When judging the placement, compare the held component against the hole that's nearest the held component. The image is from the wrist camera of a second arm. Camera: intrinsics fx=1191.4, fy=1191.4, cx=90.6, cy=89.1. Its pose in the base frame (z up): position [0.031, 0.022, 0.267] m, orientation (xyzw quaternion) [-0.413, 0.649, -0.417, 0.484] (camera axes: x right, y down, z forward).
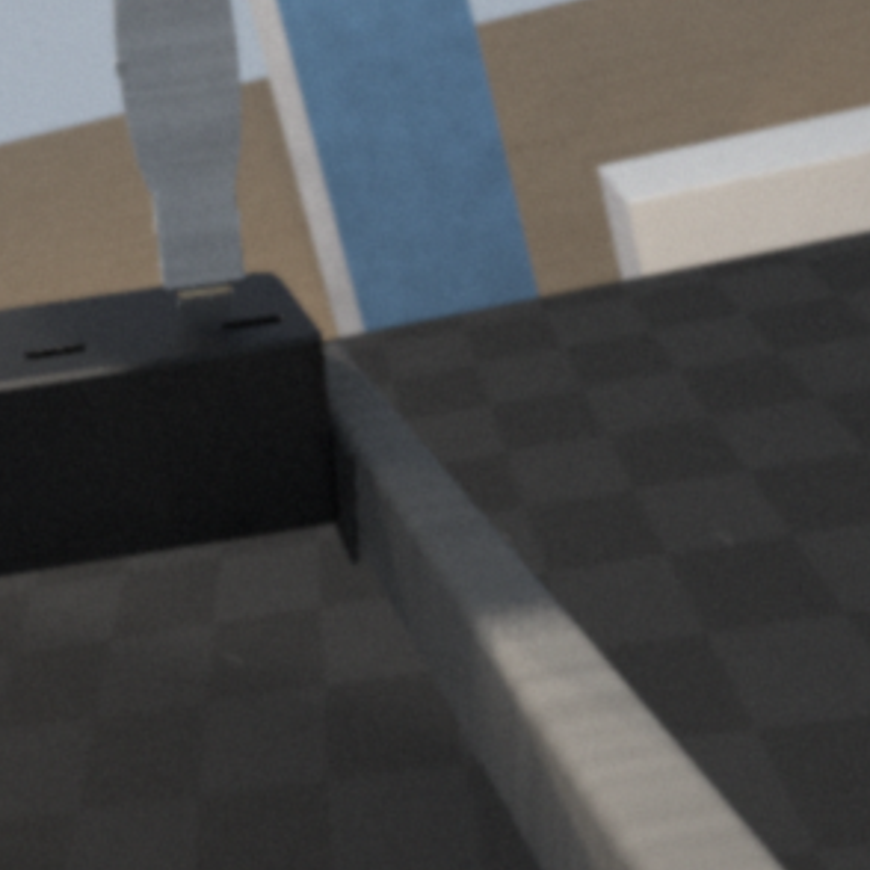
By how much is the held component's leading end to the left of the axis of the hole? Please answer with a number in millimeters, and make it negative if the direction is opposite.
5.6
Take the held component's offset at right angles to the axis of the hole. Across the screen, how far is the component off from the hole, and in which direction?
5.6 mm to the left
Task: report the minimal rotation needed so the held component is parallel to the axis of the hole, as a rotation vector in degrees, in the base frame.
[0, 0, 0]
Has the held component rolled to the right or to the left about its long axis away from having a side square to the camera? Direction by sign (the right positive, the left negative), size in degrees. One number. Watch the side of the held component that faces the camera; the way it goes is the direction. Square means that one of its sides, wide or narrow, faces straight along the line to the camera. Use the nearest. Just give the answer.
5.9
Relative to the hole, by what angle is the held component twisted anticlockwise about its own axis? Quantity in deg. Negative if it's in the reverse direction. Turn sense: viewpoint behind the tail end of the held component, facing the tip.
-1.5
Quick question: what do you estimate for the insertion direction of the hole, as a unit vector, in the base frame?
[0.00, 0.16, -0.99]
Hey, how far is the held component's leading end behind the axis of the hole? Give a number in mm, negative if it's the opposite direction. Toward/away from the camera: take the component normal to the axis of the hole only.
1.7
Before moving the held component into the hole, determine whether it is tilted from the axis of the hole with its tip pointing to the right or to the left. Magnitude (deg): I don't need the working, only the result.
0.0 degrees
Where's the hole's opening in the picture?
x=251, y=322
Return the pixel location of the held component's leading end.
x=207, y=315
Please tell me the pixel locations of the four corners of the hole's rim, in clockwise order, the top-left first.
x=219, y=323, x=279, y=314, x=284, y=322, x=224, y=331
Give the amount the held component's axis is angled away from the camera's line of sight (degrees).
69.9 degrees
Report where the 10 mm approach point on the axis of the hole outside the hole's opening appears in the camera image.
x=243, y=248
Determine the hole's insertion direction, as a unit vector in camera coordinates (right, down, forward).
[0.13, 0.98, 0.15]
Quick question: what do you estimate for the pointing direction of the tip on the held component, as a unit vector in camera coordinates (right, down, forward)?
[0.13, 0.98, 0.15]
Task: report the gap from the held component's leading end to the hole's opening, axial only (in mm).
0.8 mm
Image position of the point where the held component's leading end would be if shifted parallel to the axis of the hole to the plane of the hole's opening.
x=208, y=321
